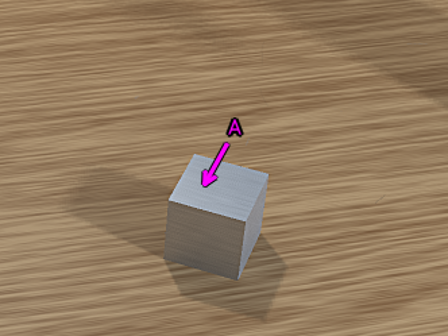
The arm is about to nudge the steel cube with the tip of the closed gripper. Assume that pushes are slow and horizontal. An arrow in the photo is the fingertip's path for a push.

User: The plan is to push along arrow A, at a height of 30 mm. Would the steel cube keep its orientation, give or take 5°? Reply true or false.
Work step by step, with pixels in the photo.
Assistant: The push goes from (226, 144) to (204, 183).
In the photo, it goes mostly down.
The center of mass is at (215, 216). Projected to the push's height, it's at (218, 194).
The push's line passes left of the center of mass.
Pushing down, left of the center of mass, turns it counterclockwise.
Answer: false
